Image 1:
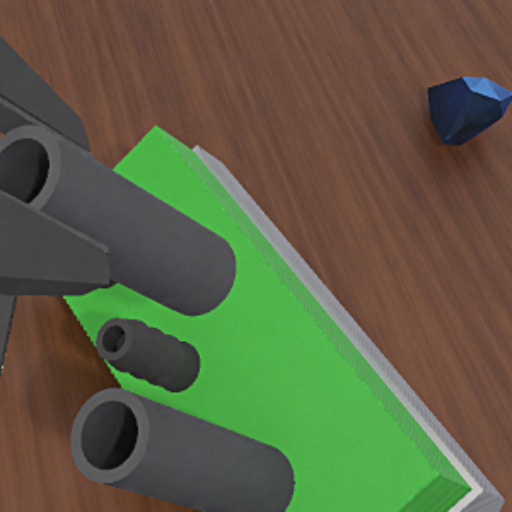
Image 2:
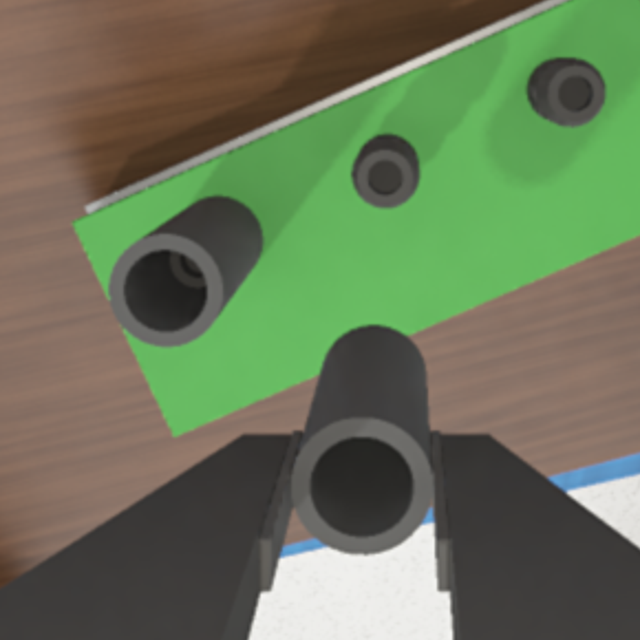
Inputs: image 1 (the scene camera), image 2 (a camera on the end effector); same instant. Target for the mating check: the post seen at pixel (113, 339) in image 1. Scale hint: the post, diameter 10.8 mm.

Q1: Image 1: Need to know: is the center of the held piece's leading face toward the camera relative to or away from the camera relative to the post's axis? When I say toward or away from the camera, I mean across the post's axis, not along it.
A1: toward
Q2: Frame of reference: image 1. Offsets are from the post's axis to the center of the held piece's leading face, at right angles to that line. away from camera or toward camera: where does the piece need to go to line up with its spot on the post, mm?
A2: away from camera, 21 mm
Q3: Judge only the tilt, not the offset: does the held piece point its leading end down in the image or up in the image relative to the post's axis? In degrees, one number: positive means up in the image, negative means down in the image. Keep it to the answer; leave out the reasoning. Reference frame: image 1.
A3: 0
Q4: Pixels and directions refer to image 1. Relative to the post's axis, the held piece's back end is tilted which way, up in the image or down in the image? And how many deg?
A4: 0°
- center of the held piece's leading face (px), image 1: (199, 274)
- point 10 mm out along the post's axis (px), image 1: (83, 326)
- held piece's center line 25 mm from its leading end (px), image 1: (119, 230)
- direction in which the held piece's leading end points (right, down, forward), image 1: [0.55, 0.34, 0.77]
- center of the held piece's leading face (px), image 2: (373, 376)
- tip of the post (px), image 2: (385, 177)
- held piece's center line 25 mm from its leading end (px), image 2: (368, 422)
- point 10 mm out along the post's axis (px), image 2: (383, 183)
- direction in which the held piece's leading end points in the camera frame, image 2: [0.00, -0.13, 0.99]
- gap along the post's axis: 14 mm
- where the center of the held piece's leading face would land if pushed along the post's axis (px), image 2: (376, 355)
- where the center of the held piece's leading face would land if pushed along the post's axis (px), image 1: (237, 295)
